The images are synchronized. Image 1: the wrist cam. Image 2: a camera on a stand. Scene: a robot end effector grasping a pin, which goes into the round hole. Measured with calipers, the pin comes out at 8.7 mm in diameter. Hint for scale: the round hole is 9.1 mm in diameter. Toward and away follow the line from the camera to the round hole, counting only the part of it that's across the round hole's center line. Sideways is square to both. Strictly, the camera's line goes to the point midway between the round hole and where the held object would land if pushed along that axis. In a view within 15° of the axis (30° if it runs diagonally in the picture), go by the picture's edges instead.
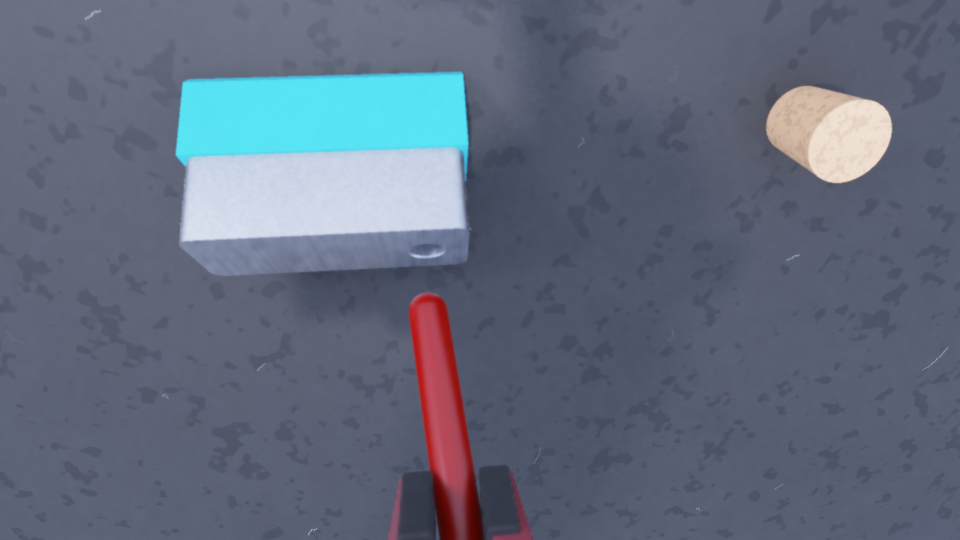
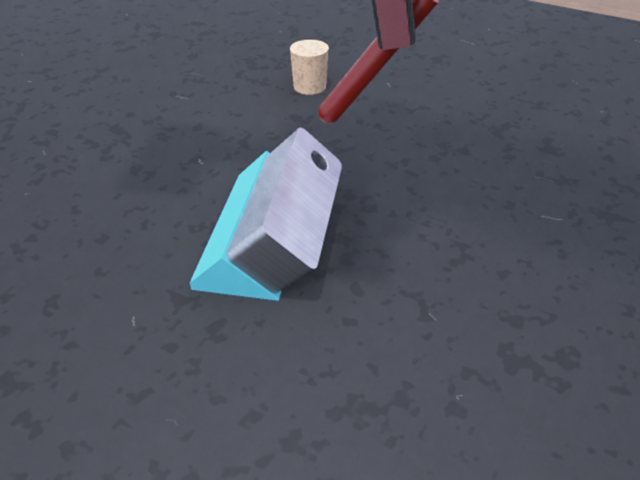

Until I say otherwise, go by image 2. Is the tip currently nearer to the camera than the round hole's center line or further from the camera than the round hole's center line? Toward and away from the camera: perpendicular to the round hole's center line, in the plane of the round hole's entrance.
nearer
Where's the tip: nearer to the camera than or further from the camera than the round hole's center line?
nearer
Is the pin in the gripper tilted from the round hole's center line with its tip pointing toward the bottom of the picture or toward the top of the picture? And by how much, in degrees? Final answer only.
8 degrees down
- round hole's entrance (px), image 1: [426, 251]
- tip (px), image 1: [425, 294]
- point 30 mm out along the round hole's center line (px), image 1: [432, 367]
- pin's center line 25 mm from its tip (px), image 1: [441, 401]
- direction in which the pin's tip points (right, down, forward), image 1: [-0.18, -0.89, 0.42]
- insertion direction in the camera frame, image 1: [-0.07, -0.95, 0.31]
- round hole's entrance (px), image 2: [319, 160]
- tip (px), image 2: [323, 119]
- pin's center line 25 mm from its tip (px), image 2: [363, 72]
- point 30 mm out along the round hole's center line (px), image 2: [371, 118]
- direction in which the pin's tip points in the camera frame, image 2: [-0.59, 0.61, 0.54]
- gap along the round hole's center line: 15.4 mm
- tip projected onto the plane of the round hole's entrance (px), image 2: [297, 141]
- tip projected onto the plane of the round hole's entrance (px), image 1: [422, 232]
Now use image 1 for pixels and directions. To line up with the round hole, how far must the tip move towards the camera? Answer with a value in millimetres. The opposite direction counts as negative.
-12.4
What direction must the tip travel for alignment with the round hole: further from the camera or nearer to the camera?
further
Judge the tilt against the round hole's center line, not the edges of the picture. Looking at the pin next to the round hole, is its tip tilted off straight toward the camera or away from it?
Its tip is tilted off away from the camera.
